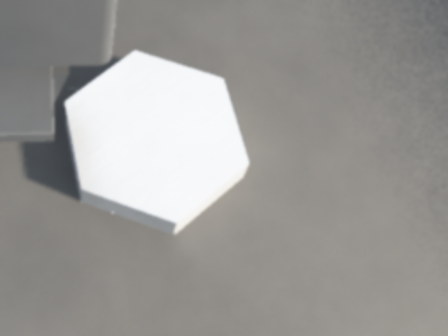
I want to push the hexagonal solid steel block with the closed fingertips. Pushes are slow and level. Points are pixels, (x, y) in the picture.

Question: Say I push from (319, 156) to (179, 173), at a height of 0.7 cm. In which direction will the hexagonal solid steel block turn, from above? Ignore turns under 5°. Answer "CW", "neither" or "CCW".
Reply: CW
